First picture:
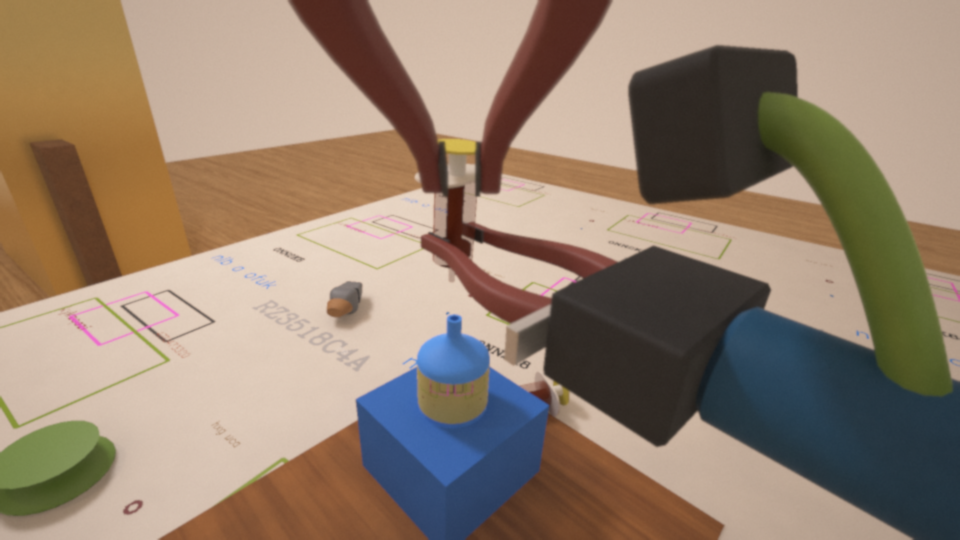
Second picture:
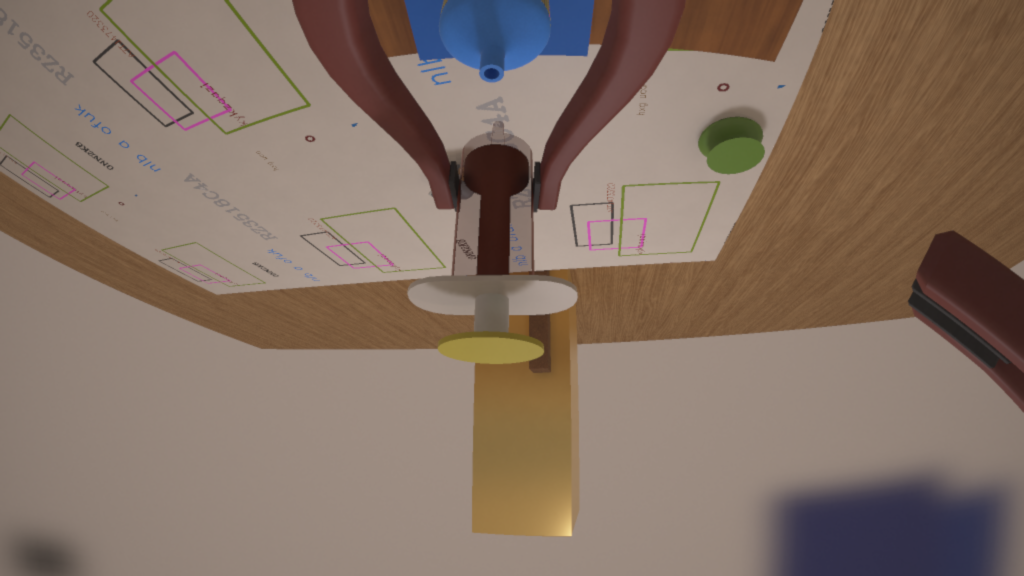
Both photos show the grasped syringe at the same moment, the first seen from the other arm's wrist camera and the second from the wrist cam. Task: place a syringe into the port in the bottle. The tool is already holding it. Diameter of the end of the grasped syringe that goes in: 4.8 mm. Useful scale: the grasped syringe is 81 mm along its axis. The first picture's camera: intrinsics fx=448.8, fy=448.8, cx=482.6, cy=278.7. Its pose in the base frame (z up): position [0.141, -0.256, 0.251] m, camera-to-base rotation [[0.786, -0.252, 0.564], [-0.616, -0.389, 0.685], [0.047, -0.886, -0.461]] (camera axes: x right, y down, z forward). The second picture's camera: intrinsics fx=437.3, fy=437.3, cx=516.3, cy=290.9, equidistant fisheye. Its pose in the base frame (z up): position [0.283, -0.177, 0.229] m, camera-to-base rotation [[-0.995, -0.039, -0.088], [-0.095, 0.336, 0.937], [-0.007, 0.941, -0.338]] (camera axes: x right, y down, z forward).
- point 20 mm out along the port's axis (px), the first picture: (454, 290)
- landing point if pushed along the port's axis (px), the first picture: (450, 320)
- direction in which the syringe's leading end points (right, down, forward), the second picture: [0.01, -0.93, 0.38]
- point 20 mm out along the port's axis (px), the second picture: (489, 109)
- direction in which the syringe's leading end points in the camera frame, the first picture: [-0.08, 0.87, 0.49]
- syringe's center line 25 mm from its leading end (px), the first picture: (453, 243)
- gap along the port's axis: 0.028 m
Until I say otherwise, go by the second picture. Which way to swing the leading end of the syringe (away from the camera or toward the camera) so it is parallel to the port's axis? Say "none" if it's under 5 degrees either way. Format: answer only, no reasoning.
none
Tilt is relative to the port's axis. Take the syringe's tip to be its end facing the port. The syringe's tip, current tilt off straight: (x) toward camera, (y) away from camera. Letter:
y
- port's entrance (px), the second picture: (491, 73)
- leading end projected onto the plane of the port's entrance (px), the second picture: (500, 72)
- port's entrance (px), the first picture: (454, 318)
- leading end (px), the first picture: (451, 281)
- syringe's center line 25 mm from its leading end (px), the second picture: (496, 180)
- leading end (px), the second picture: (498, 124)
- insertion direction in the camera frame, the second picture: [0.01, -0.94, 0.34]
